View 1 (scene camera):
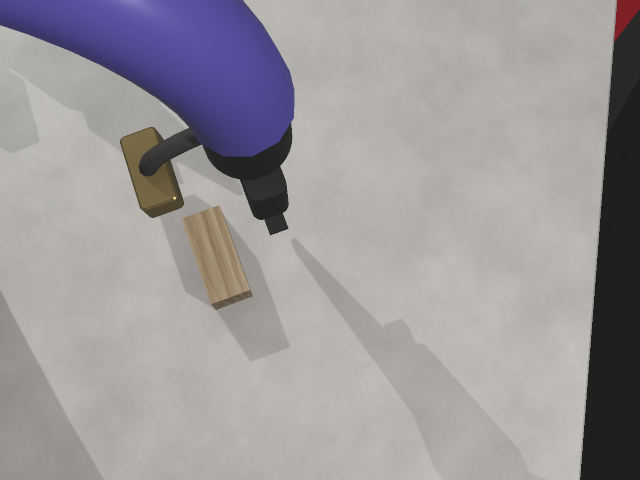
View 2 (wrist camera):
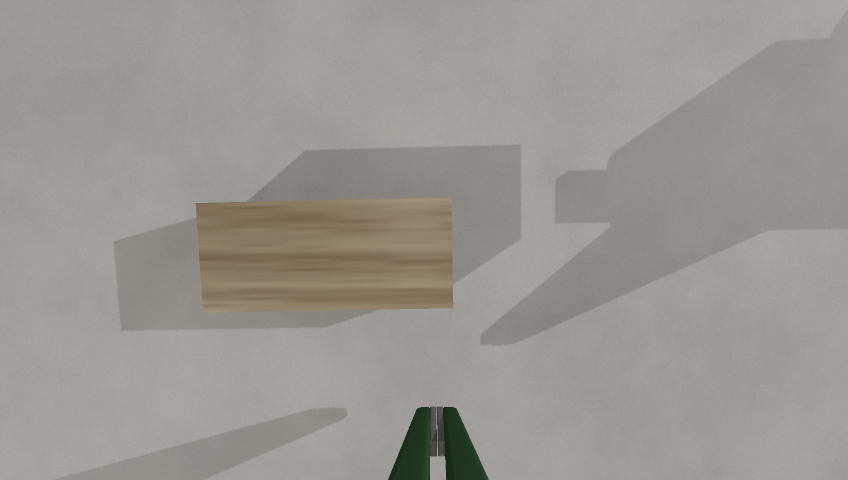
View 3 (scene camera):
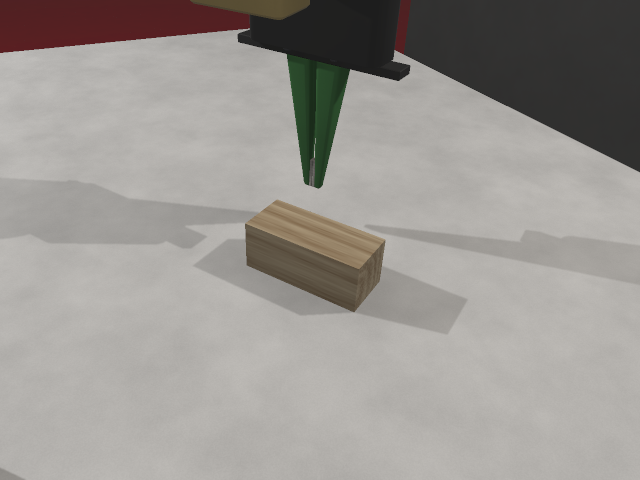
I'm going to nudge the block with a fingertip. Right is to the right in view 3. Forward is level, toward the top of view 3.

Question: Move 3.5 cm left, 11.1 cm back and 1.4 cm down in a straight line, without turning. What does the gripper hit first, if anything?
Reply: The block
